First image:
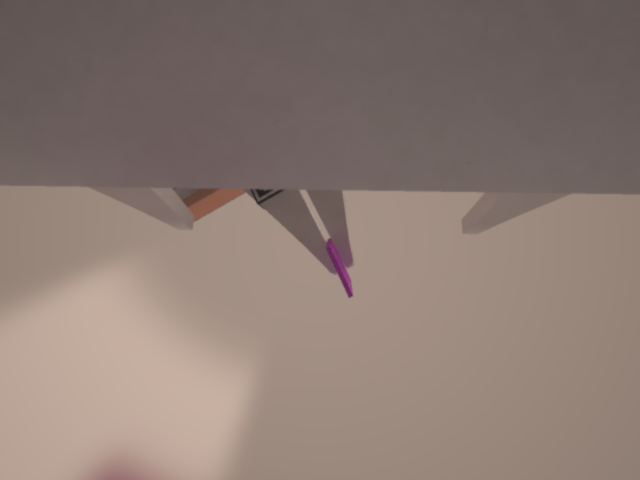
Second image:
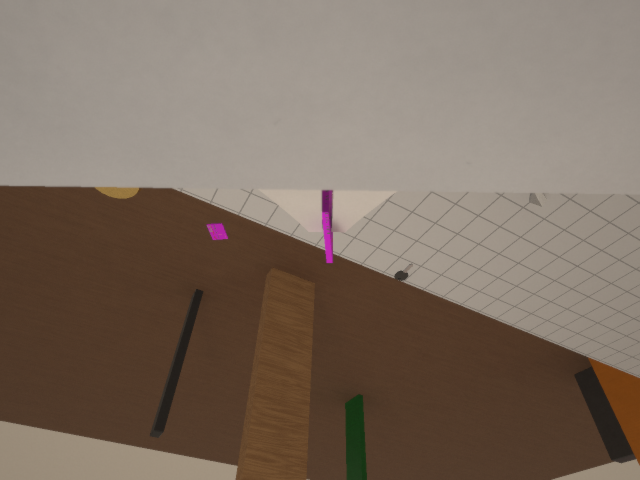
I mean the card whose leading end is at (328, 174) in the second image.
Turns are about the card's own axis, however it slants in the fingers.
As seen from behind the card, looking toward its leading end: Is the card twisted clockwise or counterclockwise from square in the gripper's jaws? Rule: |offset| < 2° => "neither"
Counterclockwise
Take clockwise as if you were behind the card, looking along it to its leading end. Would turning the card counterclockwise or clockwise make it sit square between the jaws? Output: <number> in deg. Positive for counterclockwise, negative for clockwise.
-4.2
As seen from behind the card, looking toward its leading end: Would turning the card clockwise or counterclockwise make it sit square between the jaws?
Clockwise
